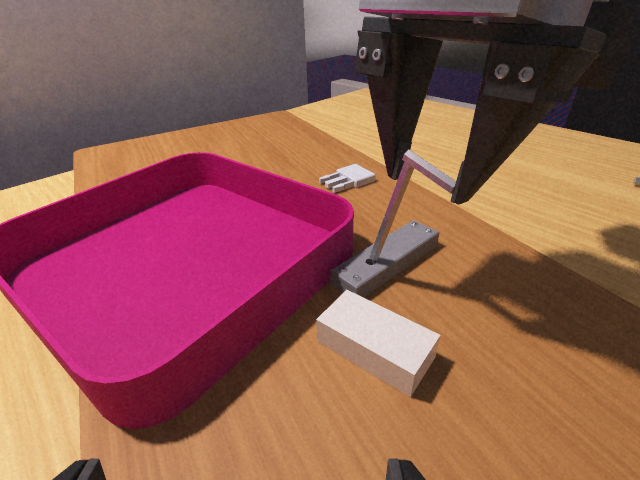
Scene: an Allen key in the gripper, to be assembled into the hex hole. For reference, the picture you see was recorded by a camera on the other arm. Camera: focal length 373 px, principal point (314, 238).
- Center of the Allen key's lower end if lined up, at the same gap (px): (371, 259)
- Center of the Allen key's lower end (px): (373, 257)
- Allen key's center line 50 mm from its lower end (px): (397, 195)
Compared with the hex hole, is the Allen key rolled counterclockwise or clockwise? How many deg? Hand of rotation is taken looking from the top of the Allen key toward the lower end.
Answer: Can't tell exactly from this view: probably between 10 degrees clockwise and 26 degrees counterclockwise. A closer look or another angle would help.
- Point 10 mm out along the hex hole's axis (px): (371, 248)
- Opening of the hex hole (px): (370, 261)
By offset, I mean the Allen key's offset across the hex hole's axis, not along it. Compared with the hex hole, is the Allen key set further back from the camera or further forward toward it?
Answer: Further back
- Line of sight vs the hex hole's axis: 52 degrees
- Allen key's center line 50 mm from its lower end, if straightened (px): (378, 183)
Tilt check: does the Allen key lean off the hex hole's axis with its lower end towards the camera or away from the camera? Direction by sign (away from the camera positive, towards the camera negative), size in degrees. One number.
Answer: 10
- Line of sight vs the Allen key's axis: 43 degrees
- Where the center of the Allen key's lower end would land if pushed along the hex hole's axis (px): (373, 259)
